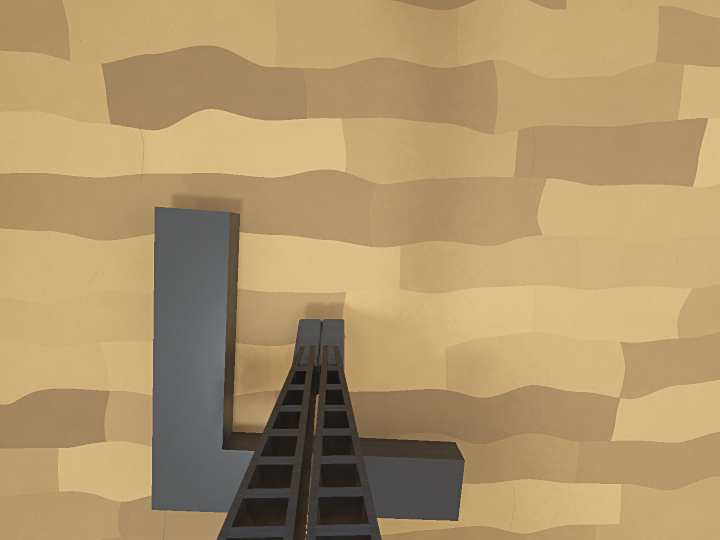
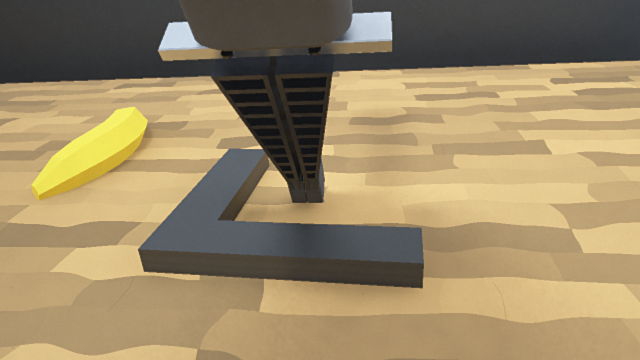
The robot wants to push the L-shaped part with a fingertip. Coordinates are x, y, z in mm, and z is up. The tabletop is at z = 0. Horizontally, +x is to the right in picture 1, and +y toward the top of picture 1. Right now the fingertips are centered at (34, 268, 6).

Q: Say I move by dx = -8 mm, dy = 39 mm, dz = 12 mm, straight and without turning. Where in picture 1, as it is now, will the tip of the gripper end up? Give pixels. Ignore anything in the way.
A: (299, 241)

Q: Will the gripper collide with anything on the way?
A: No.
